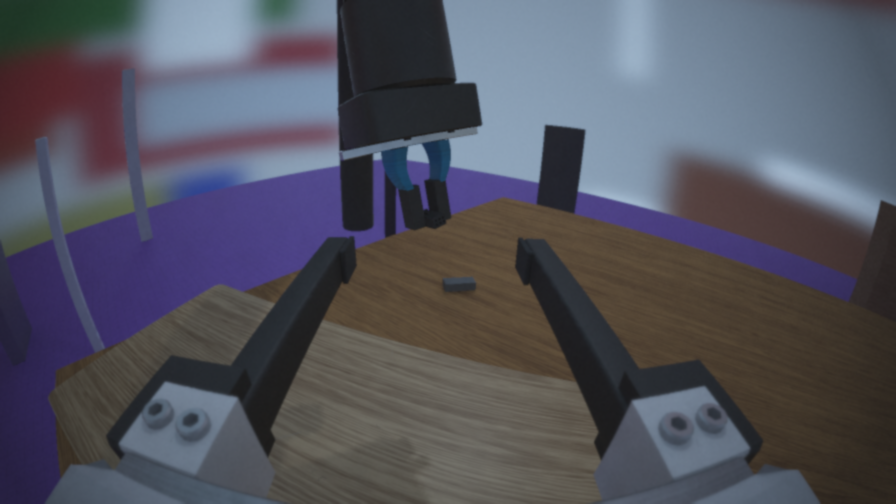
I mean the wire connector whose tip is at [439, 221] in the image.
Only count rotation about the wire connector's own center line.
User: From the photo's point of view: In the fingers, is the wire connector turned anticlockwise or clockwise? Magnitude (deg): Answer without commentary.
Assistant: 8° anticlockwise

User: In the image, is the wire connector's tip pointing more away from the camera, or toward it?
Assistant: Toward
